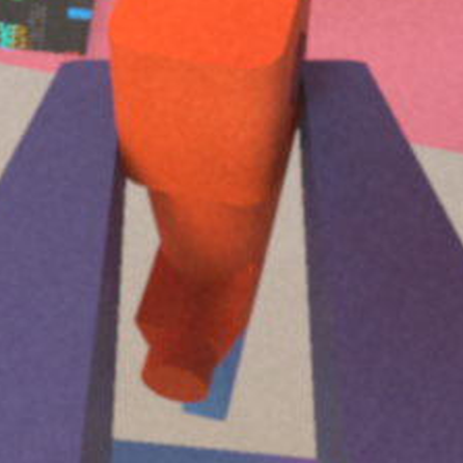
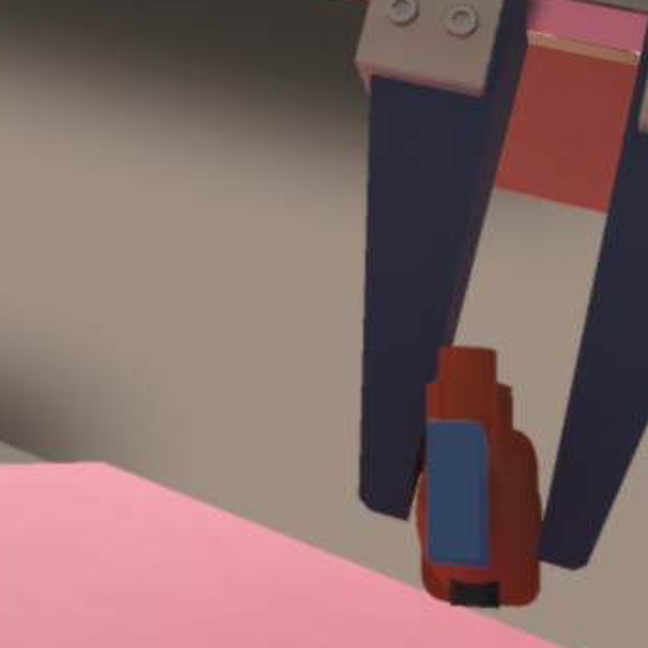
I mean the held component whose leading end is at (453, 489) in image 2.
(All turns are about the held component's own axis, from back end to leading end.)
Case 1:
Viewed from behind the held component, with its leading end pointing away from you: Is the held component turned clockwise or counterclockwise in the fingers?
Clockwise

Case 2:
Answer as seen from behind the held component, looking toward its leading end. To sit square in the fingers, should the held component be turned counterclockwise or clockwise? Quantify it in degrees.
Counterclockwise, 13.4°

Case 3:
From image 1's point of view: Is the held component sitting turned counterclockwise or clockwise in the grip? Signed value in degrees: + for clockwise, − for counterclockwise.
13.4

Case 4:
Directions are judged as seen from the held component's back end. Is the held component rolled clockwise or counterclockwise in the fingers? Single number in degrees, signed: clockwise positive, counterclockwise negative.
13.4

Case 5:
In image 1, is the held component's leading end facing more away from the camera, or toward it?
Away
